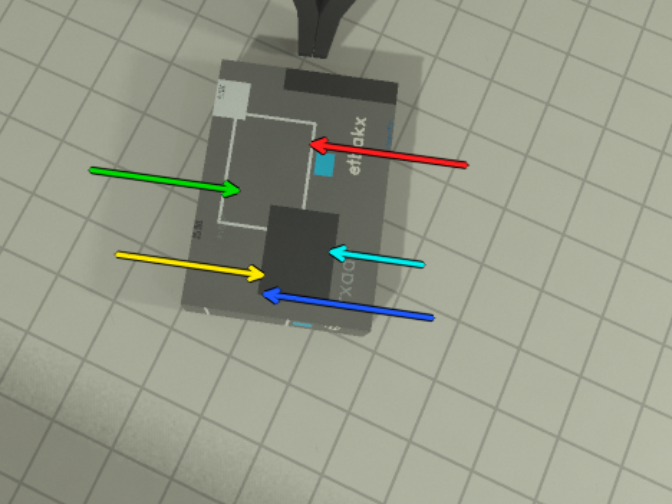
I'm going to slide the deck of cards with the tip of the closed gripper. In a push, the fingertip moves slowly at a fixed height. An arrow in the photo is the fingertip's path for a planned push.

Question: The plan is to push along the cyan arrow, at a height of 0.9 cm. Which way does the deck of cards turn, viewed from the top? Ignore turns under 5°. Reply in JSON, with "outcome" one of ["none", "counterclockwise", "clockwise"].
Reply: {"outcome": "clockwise"}
